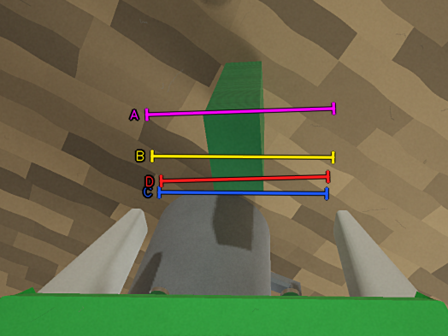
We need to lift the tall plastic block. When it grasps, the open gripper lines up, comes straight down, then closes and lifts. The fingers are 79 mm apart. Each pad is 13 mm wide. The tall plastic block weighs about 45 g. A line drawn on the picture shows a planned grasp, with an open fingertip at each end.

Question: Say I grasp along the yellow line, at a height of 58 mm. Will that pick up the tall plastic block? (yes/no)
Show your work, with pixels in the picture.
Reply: Open fingertips: (152, 156) and (333, 157)
Way in: clear.
The fingers overlap it by 20 mm from their tips.
Width at the pads: 19 mm
Once gripped, the pads press on it head-on.
Weight: about 45 g
Center of mass: (241, 117), 12 mm horizontally from the middle of where it's gripped
The pads can hold that.
Answer: yes
